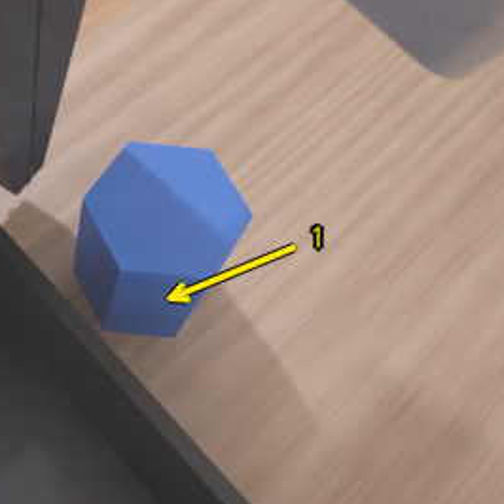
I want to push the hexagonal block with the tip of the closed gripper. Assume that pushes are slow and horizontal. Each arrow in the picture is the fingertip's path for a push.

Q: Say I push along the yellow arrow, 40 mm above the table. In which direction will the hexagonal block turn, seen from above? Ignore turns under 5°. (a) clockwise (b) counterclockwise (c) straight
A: a
